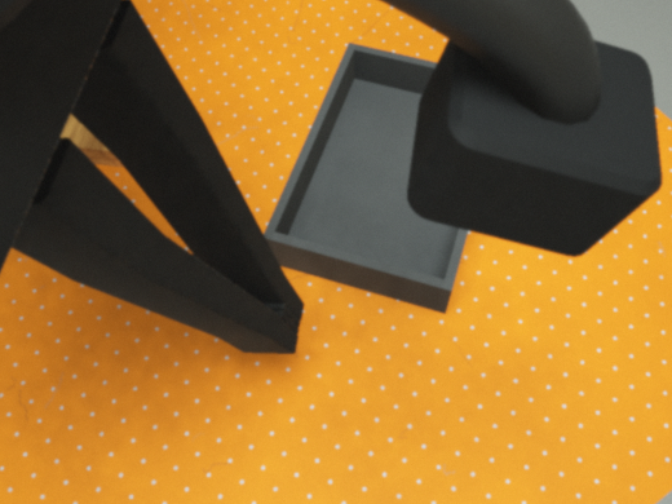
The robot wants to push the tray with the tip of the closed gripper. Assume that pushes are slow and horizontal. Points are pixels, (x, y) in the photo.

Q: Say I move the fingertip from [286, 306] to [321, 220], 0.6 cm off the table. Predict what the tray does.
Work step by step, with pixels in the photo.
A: In the photo, it goes mostly up.
The center of mass is at [393, 172].
The push's line passes left of the center of mass.
Pushing up, left of the center of mass, turns it clockwise.
Answer: It slides, and turns clockwise by about 10° (seen from above).
